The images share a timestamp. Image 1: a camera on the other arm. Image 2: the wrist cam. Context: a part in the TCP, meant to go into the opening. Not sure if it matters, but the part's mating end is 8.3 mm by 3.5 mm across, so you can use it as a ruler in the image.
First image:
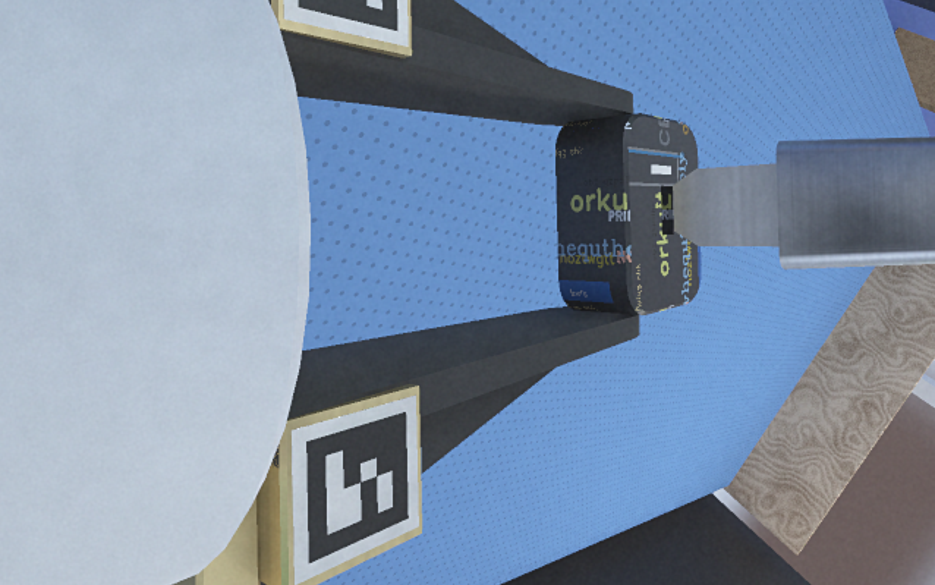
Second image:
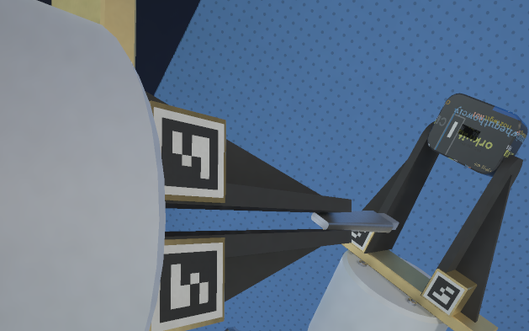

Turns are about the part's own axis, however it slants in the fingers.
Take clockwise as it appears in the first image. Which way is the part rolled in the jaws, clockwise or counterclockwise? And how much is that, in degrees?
30.3° clockwise
